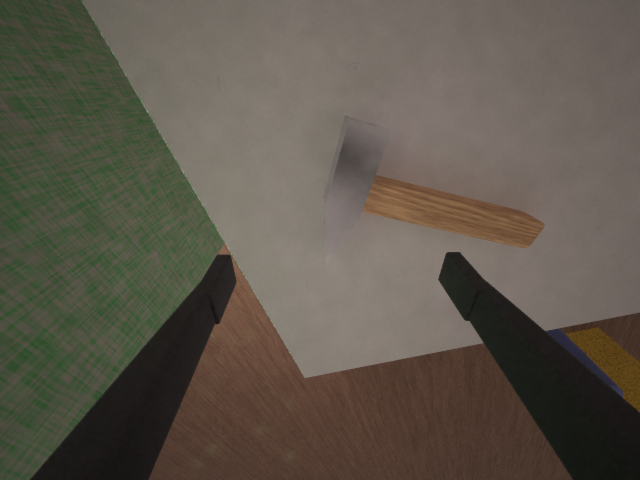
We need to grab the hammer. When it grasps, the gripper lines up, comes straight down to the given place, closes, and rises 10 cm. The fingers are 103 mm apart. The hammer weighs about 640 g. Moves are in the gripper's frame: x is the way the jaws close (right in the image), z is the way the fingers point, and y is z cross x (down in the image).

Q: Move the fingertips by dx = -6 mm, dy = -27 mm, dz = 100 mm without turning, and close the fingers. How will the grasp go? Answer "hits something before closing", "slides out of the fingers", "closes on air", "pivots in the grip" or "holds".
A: holds
